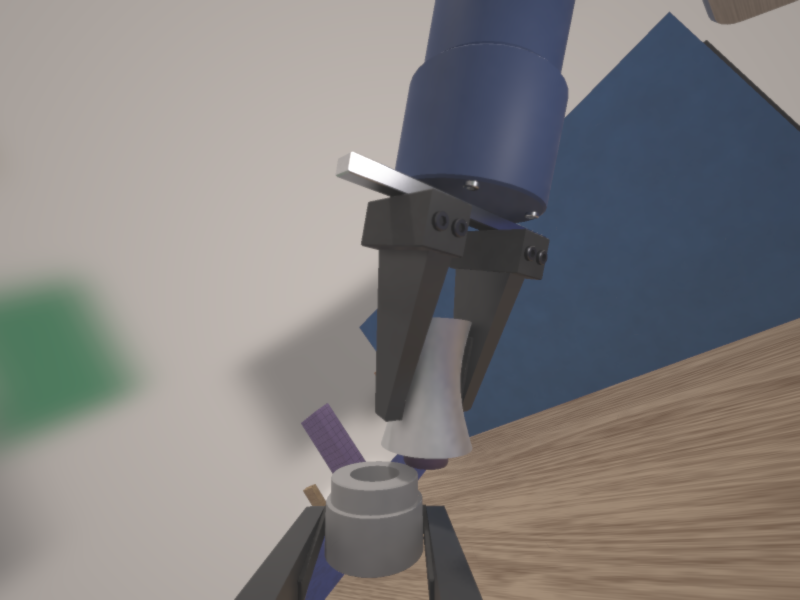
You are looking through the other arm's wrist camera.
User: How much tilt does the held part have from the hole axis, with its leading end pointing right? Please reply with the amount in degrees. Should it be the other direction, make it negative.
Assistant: -2.3

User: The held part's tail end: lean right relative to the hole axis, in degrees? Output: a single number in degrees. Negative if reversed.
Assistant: 2.3

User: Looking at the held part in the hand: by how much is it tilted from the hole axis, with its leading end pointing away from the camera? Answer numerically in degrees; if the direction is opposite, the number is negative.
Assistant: 1.8

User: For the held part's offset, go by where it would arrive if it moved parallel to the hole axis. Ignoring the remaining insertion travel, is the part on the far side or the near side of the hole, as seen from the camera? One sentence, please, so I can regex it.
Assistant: It is on the far side.

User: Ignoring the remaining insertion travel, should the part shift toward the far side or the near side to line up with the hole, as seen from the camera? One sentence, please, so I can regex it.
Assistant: It should shift toward the near side.

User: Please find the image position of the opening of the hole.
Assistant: (375, 473)

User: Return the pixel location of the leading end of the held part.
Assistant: (425, 462)

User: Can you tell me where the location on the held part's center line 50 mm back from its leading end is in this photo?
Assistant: (427, 333)

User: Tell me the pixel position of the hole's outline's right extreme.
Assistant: (399, 472)

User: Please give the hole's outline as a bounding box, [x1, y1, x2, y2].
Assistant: [349, 465, 399, 481]

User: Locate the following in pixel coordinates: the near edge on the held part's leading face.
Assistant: (427, 469)

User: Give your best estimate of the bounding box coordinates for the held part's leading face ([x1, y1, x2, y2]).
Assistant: [404, 456, 447, 470]

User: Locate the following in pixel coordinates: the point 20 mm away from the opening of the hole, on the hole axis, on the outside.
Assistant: (375, 415)

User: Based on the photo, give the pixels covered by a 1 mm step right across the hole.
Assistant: 2.7

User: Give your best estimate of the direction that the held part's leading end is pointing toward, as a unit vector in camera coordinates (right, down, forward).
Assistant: [-0.03, 0.98, -0.17]

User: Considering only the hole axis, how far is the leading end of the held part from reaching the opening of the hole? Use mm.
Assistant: 1.6 mm

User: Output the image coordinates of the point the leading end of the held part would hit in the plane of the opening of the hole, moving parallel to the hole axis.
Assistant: (425, 467)

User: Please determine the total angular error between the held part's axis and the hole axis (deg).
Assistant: 2.9 degrees
